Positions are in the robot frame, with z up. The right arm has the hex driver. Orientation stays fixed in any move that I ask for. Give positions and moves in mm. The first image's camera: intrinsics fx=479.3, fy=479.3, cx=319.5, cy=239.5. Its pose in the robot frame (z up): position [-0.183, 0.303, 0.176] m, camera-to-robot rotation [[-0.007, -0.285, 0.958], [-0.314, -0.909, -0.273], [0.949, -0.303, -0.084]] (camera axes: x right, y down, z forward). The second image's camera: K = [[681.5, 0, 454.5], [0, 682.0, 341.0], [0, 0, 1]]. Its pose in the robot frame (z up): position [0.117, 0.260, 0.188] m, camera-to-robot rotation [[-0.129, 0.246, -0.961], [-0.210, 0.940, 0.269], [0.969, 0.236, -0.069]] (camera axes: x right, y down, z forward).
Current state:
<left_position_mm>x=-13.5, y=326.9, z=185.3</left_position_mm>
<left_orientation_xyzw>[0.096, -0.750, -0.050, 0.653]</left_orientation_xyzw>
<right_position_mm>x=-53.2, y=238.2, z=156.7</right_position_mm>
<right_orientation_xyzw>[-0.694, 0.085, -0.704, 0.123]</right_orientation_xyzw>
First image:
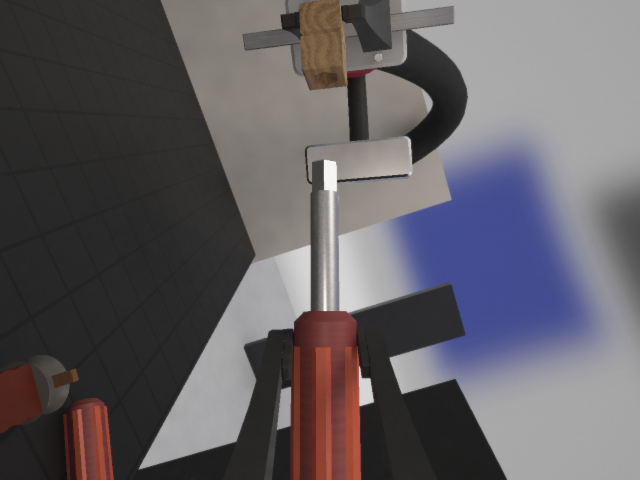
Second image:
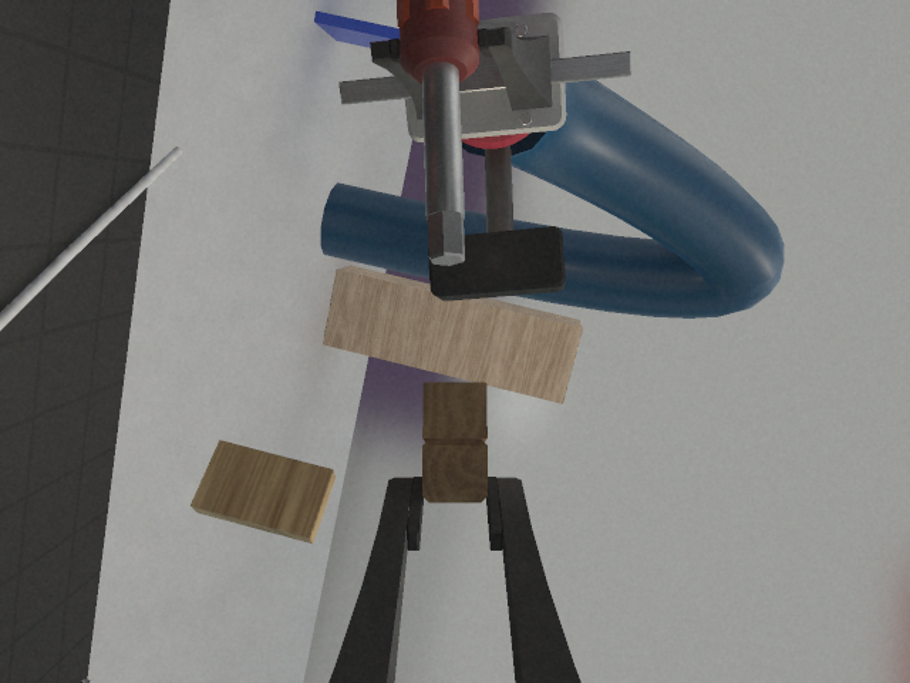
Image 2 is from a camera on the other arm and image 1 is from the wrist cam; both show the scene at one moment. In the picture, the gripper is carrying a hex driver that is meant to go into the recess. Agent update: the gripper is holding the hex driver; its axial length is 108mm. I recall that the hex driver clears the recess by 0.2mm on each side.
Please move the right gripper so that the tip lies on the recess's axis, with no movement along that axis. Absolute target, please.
x=-53.8, y=238.0, z=158.4
